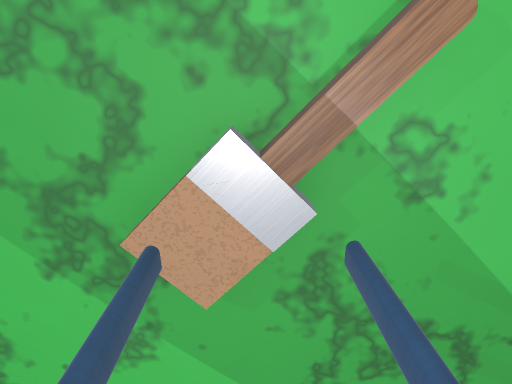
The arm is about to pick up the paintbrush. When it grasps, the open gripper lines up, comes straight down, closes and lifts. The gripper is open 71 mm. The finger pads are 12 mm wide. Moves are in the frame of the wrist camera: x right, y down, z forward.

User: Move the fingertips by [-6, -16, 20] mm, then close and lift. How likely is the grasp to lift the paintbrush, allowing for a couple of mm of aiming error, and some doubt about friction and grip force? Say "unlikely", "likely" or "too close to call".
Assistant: unlikely

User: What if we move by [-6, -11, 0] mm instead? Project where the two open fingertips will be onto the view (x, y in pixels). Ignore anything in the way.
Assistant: [146, 229] and [330, 225]
